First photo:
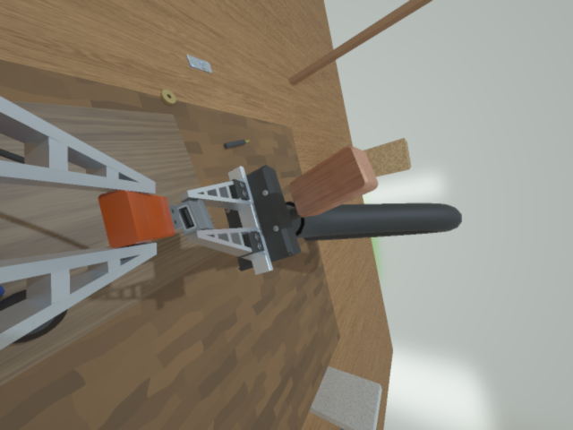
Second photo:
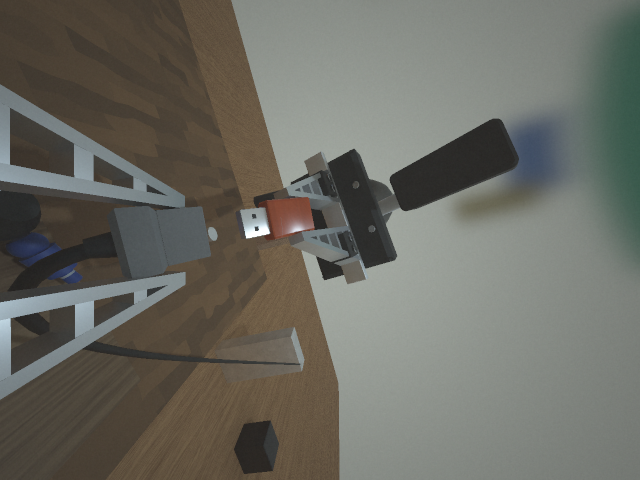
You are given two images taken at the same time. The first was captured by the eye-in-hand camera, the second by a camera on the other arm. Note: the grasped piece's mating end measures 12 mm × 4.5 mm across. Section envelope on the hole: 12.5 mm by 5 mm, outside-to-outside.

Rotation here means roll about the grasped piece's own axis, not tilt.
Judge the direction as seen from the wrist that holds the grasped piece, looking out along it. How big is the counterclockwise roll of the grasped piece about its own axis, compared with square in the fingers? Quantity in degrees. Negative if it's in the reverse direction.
12
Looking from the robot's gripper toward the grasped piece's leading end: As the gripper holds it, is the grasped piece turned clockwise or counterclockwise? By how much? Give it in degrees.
12° counterclockwise
